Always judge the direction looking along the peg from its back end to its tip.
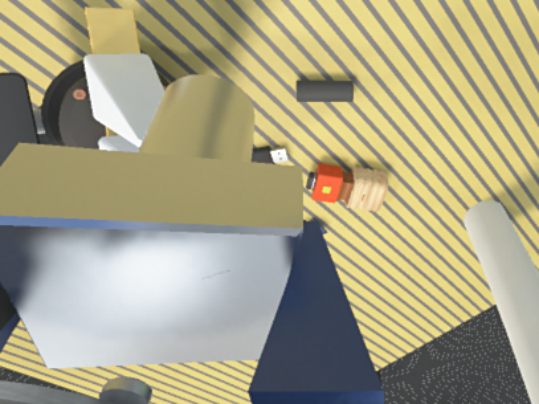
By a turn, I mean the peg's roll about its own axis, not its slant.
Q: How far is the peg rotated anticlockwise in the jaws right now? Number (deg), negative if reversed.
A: -13.8
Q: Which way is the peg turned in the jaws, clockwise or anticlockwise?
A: Clockwise
